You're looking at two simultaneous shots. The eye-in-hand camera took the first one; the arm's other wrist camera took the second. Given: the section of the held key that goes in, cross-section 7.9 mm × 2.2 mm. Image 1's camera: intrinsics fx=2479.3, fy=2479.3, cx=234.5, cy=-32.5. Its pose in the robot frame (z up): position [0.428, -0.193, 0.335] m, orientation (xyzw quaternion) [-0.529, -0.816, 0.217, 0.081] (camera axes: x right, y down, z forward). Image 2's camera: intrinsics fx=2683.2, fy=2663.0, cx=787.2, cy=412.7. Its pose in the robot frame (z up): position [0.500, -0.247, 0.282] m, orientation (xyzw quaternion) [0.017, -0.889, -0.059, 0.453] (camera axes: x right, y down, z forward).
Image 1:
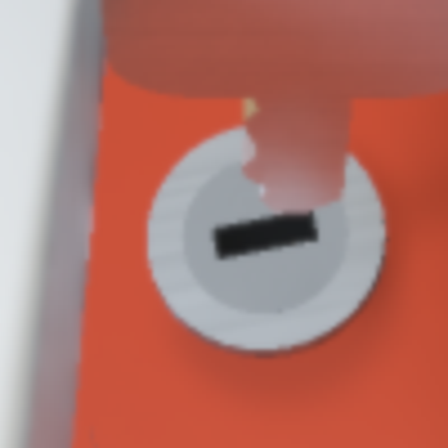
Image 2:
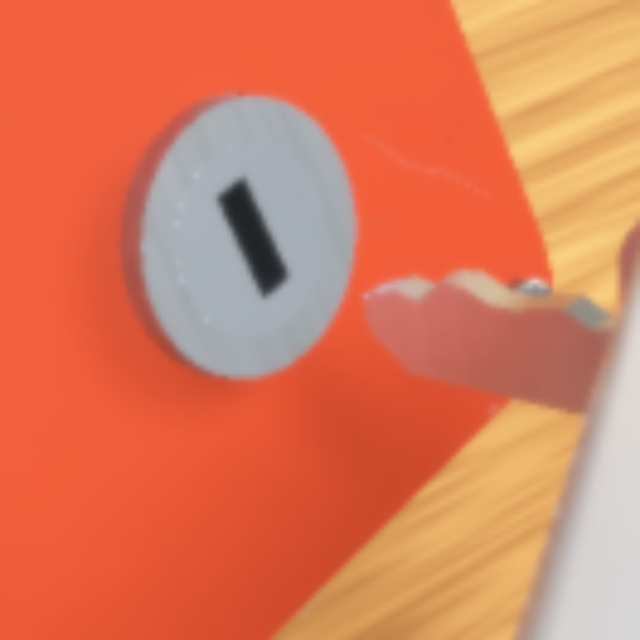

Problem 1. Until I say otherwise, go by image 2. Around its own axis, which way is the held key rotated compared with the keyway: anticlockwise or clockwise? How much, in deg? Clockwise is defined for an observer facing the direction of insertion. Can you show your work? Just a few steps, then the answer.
Across its tip, its midline runs from [373, 291] to [379, 322]
Matched to the keyway, that would run from [371, 292] to [381, 320]
So it's rolled about 10° clockwise
So: clockwise, 10°
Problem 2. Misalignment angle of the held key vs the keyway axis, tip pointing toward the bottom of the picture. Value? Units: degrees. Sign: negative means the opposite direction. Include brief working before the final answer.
Tip at [376, 306]
10 mm back along its center line: [491, 333]
If it were straight, that would be at [486, 321]
The difference has a component of 11.2 px toward the bottom of the picture
At about 15.29 px/mm, that's 11.2 / 15.29 = 0.7 mm
Its rear end leans asin(0.7 / 10) = 4° that way, so its tip points toward the top of the picture
So: -4
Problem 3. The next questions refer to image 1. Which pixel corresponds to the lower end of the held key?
[290, 199]
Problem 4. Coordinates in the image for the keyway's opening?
[265, 234]
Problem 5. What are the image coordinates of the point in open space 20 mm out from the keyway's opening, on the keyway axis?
[242, 143]
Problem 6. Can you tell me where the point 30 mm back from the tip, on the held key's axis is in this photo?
[299, 30]
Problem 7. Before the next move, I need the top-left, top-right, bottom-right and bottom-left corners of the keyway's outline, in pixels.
[211, 228], [312, 208], [319, 240], [217, 260]
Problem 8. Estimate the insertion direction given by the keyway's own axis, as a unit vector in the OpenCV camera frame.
[0.10, 0.44, 0.89]
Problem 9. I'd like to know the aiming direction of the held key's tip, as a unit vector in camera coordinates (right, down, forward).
[0.00, 0.46, 0.89]
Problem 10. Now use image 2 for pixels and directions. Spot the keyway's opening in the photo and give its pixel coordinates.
[253, 238]
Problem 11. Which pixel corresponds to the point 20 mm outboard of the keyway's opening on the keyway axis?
[463, 263]
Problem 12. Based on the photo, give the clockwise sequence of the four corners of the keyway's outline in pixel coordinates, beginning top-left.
[215, 197], [243, 175], [289, 277], [263, 300]
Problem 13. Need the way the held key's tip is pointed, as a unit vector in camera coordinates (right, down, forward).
[-0.83, -0.20, 0.52]
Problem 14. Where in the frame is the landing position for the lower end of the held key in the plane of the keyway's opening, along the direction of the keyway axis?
[245, 289]
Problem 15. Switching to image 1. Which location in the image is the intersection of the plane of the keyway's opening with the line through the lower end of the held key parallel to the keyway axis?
[302, 254]
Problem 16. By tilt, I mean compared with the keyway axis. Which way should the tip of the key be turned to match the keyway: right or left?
Right
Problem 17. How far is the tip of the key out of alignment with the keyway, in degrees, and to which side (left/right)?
6 degrees, left
